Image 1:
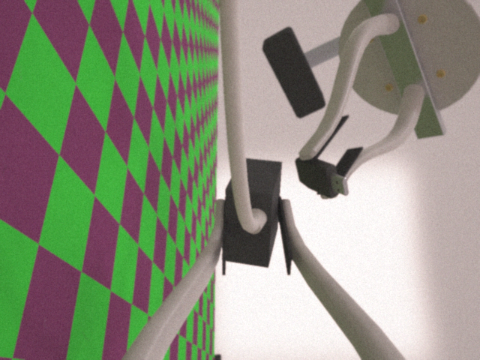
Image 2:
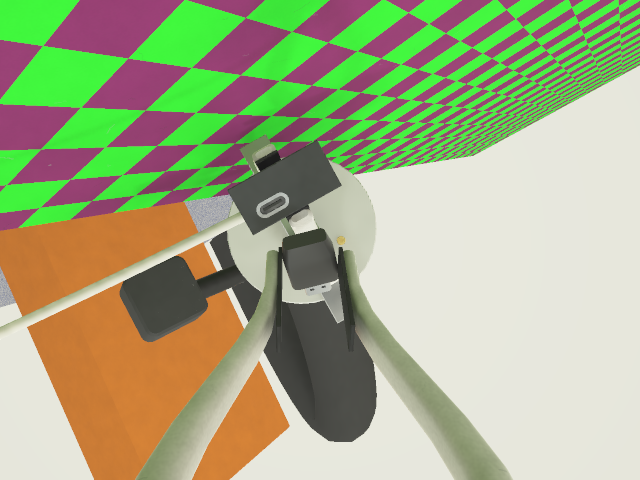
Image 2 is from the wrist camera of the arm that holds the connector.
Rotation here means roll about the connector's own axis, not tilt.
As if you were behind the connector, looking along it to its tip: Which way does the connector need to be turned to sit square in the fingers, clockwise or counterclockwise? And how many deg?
9.6° clockwise
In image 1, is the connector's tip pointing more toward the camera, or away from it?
toward
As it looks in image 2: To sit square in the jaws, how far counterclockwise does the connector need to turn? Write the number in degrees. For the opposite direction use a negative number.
-9.6
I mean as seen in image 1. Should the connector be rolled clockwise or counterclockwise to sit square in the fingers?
counterclockwise
